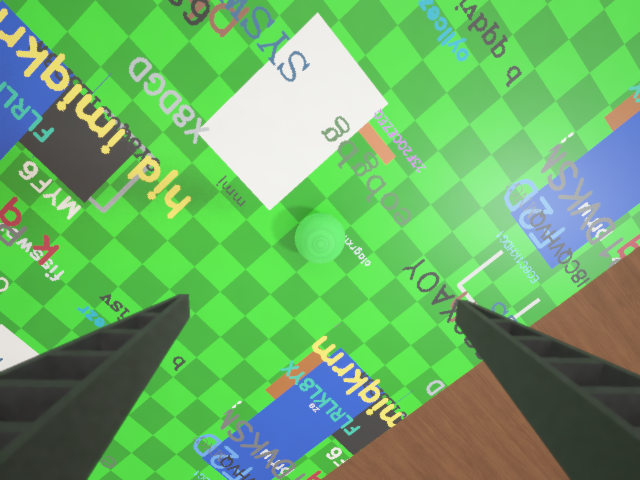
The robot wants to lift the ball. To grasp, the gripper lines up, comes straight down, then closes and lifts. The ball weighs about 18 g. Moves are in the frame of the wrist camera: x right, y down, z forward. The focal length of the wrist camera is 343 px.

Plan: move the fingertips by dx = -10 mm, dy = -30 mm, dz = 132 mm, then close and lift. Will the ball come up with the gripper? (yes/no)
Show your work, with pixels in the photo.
Open fingertips: (242, 233) and (376, 237)
Their height above the table: 16 mm
Way in: clear.
The fingers overlap it by 22 mm from their tips.
Width at the pads: 38 mm
Once gripped, the pads press on it head-on.
Weight: about 18 g
Center of mass: (320, 238), 1 mm horizontally from the middle of where it's gripped
The pads can hold that.
Answer: yes

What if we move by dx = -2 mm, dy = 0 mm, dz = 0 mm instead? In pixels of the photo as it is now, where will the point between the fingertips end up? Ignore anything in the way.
(320, 308)

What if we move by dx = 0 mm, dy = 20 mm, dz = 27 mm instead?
(323, 340)

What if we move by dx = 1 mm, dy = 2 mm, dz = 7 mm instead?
(327, 309)

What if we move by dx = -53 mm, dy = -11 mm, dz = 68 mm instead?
(233, 265)
